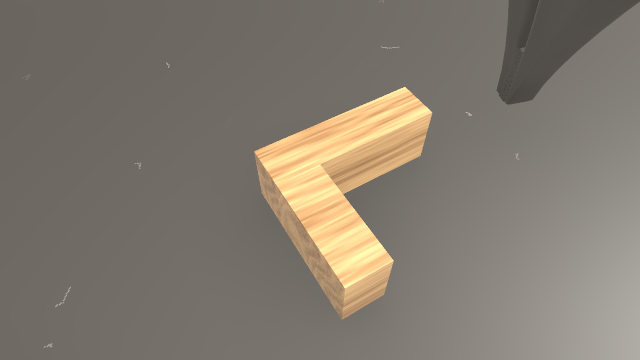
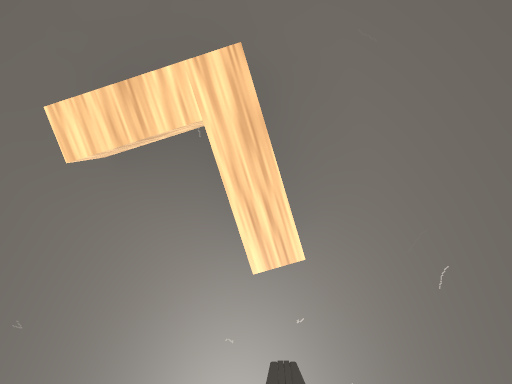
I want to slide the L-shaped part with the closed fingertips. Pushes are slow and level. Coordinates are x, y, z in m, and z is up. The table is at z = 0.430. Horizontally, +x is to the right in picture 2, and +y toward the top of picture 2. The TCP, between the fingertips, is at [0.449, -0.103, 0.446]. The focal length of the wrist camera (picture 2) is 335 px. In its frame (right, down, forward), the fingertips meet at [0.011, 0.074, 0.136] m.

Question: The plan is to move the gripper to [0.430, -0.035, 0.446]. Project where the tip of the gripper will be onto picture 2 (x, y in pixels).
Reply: [233, 213]

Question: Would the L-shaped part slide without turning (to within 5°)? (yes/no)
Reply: yes

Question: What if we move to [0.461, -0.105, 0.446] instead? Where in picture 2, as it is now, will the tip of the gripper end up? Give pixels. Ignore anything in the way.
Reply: [312, 380]
